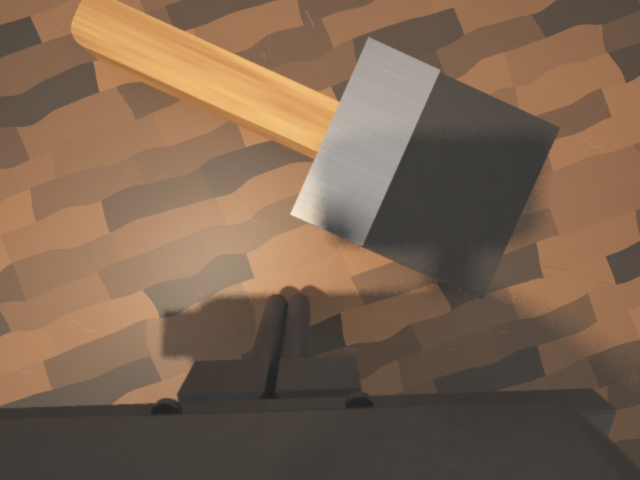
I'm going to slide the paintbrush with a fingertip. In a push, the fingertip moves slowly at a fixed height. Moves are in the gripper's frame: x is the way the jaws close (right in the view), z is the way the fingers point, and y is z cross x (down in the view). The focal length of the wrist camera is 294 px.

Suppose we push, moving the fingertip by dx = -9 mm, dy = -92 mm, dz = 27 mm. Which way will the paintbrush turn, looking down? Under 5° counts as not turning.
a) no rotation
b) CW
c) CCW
b

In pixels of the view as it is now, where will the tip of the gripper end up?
(254, 37)

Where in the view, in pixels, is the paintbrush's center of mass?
(352, 144)

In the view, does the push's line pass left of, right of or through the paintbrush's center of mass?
Left of it

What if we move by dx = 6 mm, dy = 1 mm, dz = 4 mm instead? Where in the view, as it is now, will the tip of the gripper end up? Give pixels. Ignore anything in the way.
(305, 307)
